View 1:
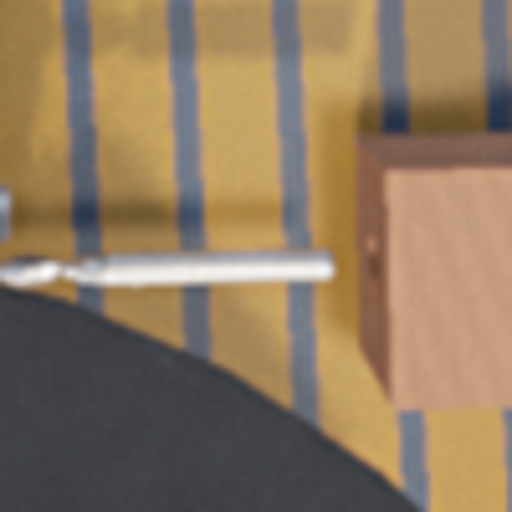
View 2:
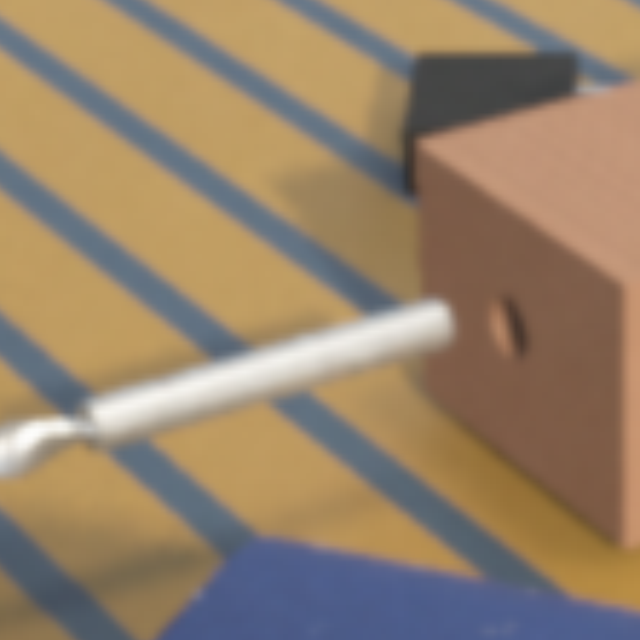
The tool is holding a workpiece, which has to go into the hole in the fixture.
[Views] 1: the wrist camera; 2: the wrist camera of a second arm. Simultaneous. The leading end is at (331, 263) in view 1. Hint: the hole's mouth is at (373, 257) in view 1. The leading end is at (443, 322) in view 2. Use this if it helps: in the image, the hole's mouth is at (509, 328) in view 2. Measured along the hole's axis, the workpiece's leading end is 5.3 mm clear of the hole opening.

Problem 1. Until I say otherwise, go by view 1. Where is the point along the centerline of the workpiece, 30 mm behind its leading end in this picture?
(77, 268)
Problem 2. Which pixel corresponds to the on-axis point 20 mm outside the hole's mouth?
(205, 261)
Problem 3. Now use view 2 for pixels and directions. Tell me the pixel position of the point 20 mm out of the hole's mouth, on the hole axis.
(254, 405)
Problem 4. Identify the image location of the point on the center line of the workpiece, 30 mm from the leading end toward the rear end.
(44, 441)
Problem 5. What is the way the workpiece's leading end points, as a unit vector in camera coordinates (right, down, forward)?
[0.86, -0.26, 0.43]
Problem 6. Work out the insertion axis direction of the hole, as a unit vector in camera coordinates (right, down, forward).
[0.86, -0.26, 0.43]
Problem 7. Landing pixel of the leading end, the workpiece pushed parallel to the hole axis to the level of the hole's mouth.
(508, 302)
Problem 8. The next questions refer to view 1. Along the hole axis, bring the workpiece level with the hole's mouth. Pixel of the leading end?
(376, 262)
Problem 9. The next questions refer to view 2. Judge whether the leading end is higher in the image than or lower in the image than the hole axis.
higher
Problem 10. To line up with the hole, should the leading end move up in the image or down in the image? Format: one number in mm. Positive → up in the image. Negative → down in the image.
-1.7
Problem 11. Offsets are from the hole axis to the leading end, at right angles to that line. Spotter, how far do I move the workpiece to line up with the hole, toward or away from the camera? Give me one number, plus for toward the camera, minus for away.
-1.0 mm
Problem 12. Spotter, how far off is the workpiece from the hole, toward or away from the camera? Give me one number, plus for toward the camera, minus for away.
+1.0 mm
